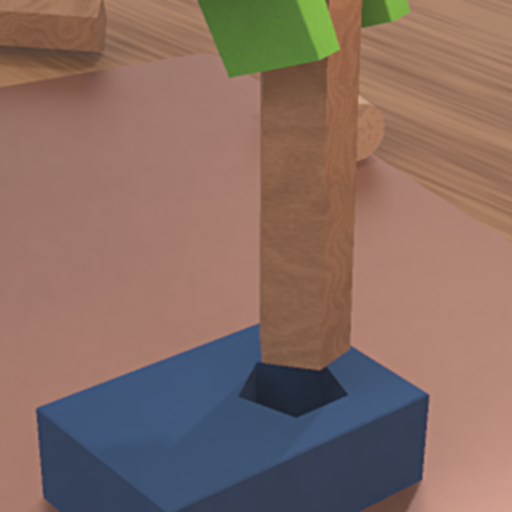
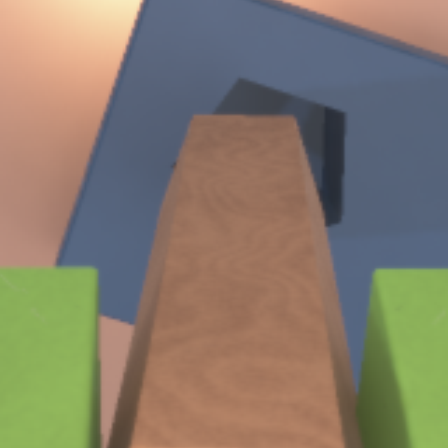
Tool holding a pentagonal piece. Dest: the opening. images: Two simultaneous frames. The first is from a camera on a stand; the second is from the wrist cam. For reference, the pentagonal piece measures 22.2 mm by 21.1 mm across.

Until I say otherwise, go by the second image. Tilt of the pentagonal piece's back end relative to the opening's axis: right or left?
left
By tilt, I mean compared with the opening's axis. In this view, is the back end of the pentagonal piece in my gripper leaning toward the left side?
Yes
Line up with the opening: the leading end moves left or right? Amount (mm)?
4 mm right
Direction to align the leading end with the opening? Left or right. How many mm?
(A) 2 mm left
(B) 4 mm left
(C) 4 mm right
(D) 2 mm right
C
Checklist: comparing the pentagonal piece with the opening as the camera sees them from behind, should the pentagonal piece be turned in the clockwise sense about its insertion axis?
Yes
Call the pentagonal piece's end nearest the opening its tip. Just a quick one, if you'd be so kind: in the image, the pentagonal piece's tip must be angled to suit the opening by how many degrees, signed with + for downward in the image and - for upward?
+3°
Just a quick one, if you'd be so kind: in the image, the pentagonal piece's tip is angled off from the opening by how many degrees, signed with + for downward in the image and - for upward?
-3°
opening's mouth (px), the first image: (292, 386)
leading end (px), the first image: (301, 349)
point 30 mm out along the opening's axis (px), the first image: (295, 274)
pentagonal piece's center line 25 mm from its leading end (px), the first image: (302, 251)
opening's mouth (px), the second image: (267, 167)
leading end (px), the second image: (242, 182)
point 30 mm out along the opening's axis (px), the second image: (289, 217)
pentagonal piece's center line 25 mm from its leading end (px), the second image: (241, 239)
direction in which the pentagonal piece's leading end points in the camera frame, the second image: [0.04, -0.24, 0.97]
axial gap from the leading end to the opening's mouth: 8 mm
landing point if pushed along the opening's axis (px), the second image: (238, 170)
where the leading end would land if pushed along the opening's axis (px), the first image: (300, 378)
